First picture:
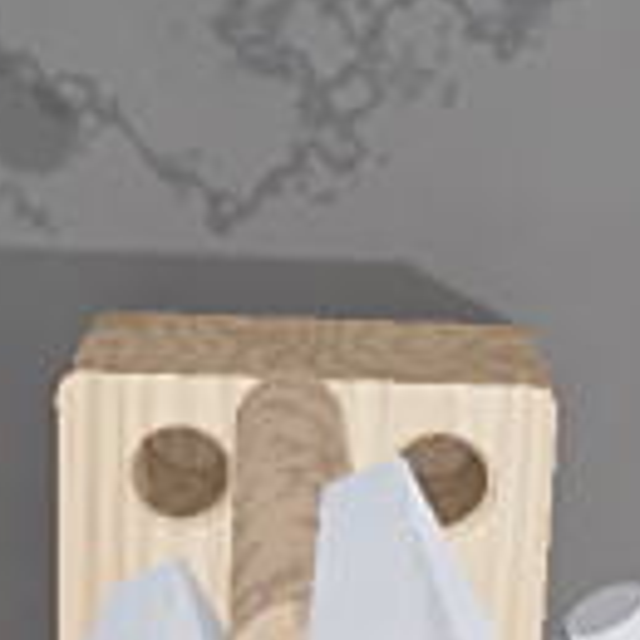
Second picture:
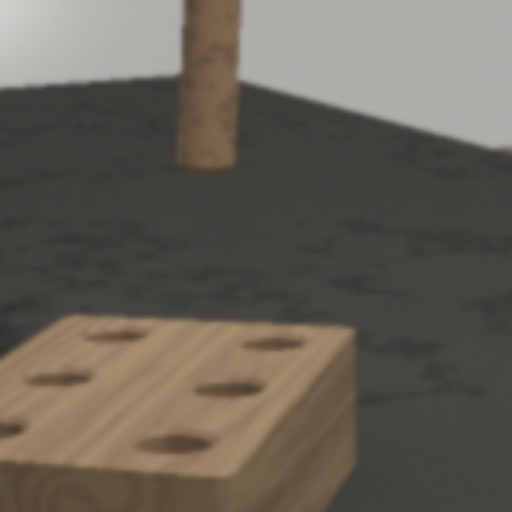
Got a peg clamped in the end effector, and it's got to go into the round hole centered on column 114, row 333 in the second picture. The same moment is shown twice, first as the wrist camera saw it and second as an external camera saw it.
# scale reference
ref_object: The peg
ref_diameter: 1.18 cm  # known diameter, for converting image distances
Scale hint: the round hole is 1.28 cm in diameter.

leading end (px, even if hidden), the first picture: [289, 420]
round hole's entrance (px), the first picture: [178, 475]
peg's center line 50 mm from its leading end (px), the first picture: [302, 608]
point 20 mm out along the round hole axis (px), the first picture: [162, 537]
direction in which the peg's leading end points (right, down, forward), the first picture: [-0.08, -0.21, 0.98]
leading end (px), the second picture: [205, 169]
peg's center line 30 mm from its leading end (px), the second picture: [211, 22]
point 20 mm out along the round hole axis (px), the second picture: [110, 238]
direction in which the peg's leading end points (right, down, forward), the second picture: [-0.01, 0.97, 0.26]
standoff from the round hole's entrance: 31.2 mm
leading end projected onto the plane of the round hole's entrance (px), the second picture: [208, 315]
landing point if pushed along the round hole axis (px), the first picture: [299, 337]
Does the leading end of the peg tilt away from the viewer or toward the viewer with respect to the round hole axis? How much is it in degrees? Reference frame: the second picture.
toward, 1°
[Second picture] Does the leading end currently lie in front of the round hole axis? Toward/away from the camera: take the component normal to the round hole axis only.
no
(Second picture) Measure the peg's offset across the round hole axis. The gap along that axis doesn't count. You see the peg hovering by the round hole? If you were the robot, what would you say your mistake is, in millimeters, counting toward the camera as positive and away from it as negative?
-13.4 mm
